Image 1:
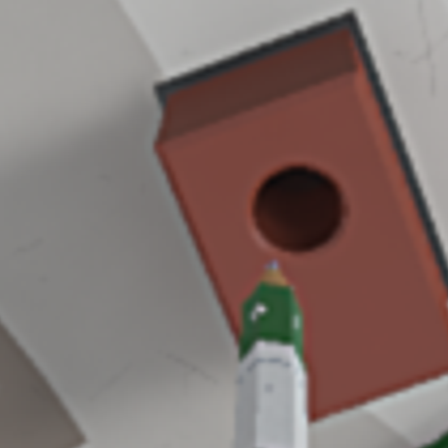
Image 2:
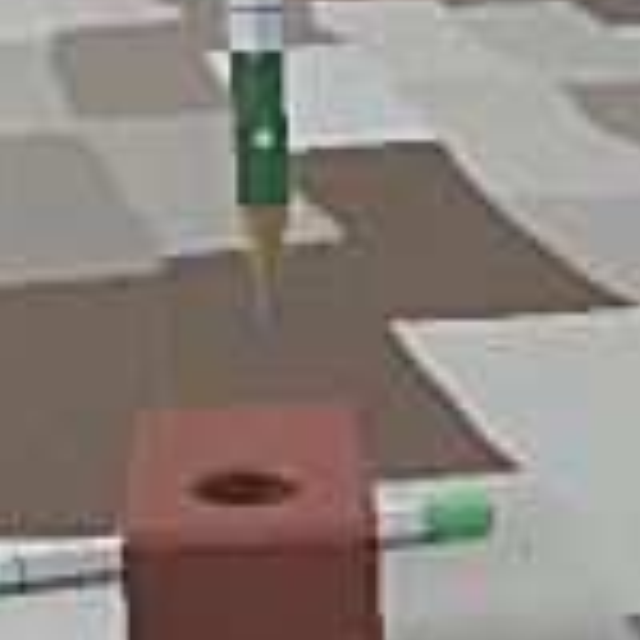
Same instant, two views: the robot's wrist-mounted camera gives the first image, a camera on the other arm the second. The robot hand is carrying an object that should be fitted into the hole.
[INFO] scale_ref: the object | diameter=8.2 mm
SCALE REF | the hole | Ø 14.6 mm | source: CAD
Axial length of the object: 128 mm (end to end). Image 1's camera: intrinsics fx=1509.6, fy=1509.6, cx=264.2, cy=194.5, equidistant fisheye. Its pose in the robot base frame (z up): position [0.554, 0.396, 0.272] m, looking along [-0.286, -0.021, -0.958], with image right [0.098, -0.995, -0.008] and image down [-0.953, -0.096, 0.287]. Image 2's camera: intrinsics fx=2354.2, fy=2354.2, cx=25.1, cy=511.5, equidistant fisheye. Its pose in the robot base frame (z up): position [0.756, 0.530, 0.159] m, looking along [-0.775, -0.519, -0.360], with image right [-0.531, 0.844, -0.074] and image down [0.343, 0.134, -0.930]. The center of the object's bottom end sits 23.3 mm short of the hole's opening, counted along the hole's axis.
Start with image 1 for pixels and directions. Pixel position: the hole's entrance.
[297, 212]

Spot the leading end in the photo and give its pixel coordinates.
[272, 265]

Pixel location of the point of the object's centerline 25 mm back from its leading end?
[271, 328]

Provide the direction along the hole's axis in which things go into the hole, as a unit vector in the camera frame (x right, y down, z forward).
[0.01, -0.29, 0.96]

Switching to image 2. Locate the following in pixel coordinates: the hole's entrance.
[247, 484]

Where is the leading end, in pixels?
[269, 326]

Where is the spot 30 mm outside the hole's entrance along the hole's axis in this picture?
[238, 279]

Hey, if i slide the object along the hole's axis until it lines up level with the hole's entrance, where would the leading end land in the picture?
[276, 485]

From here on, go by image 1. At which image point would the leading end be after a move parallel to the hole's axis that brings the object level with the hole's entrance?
[272, 216]
